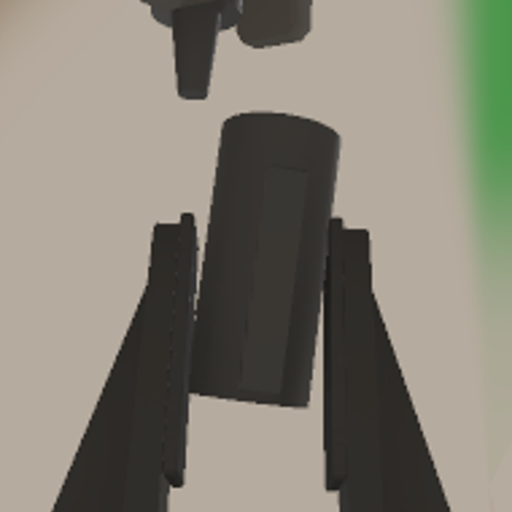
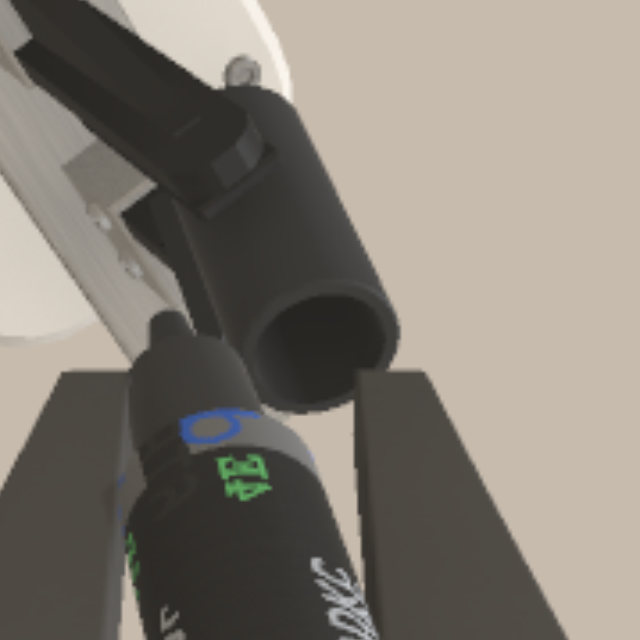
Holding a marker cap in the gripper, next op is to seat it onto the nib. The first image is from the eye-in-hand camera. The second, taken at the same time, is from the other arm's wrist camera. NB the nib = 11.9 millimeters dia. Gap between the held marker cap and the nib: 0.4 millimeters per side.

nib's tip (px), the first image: (192, 95)
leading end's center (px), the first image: (281, 132)
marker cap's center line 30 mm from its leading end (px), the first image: (251, 361)
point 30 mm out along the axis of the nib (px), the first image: (182, 351)
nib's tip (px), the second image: (167, 326)
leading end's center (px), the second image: (319, 350)
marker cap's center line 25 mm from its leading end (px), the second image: (255, 202)
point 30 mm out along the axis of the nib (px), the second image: (121, 171)
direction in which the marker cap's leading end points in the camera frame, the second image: [0.23, 0.66, -0.71]
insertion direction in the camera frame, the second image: [0.18, 0.60, -0.78]
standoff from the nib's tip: 0.9 mm
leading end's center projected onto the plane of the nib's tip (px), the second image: (322, 355)
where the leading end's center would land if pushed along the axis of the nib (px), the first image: (282, 125)

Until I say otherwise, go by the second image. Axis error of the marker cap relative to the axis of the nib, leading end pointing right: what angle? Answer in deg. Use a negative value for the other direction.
1

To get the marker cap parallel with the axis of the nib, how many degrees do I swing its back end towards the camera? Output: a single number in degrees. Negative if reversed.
-6

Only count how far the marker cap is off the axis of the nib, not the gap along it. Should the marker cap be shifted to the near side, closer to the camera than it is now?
Yes

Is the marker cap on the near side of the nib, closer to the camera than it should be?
No

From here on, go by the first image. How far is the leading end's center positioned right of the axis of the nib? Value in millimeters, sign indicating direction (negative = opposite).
11.1
